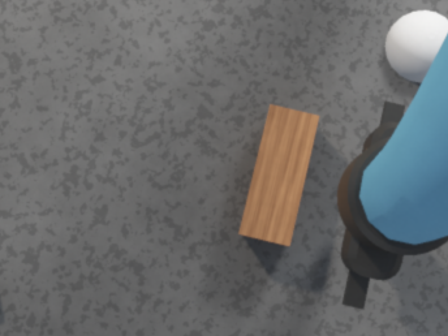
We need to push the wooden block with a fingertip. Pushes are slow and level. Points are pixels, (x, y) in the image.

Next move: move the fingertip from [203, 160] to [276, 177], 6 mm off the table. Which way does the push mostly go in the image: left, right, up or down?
right

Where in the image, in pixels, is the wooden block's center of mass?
[278, 176]

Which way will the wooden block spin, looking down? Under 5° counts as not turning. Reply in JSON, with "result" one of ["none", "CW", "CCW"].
{"result": "none"}
